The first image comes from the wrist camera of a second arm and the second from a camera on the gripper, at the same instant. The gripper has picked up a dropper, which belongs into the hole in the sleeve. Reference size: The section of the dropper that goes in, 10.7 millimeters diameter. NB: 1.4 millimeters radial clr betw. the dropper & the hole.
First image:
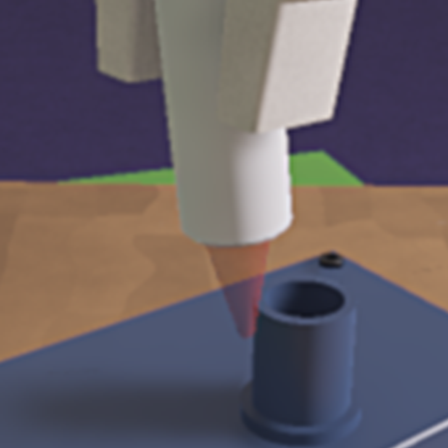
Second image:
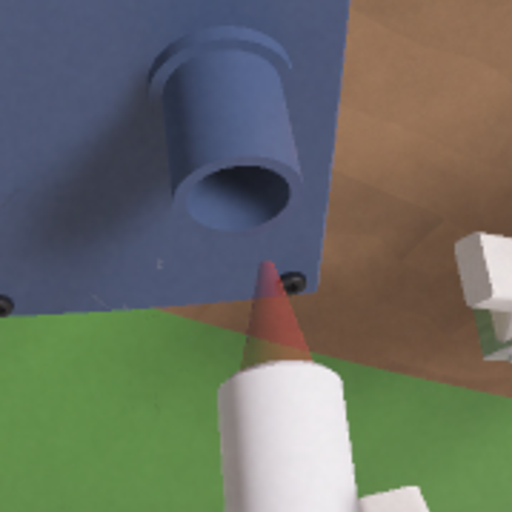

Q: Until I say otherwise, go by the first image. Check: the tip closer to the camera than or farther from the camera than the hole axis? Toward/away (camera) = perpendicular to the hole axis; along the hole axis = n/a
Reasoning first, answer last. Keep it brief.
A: The first image: tip at (246, 334), hole at (305, 298)
The second image: tip at (266, 264), hole at (238, 199)
Let g be the gap along the axis, d the offset away from the first image's camera, and s the offset to the right in the first image
s ≈ -9.3 mm
In the first image it looks -5.9 mm out along the axis: 0.88 g + 0.47 d + 0.01 s = -5.9
In the second image it looks 9.9 mm out along the axis: 0.79 g - 0.44 d - 0.43 s = 9.9
Solving: g = 0.3 mm, d = -12.9 mm
=> closer

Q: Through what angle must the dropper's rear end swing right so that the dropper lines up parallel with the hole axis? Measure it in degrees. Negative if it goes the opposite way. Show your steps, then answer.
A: Tip at (246, 334)
50 mm back along its center line: (217, 18)
If it were straight, that would be at (251, 16)
The difference has a component of 33.9 px left
At about 7.34 px/mm, that's 33.9 / 7.34 = 4.6 mm
Its rear end leans asin(4.6 / 50) = 5° that way, so its tip points right
=> 5

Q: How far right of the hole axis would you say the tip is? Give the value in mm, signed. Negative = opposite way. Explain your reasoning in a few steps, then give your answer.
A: Tip at (246, 334), hole at (305, 298)
Gap along the axis ≈ 0.3 mm
Pushed straight in, it lands at (246, 336)
Its miss has a component of 57.8 px left
Scale that way ≈ 6.21 px/mm
Offset = 57.8 / 6.21 = 9.3 mm
=> -9.3
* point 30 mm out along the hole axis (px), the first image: (312, 128)
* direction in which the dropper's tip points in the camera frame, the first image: [0.04, 0.91, 0.41]
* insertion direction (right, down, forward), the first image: [-0.05, 0.92, 0.39]
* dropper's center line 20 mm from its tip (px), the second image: (279, 392)
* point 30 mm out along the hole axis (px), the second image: (271, 402)
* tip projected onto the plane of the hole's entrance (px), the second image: (266, 263)

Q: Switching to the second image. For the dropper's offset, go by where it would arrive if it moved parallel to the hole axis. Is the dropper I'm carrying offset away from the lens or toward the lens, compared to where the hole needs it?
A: It's offset away from the lens.

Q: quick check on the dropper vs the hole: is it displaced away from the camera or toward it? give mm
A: away from the camera, 15.7 mm

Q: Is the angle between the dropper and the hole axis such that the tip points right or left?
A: right
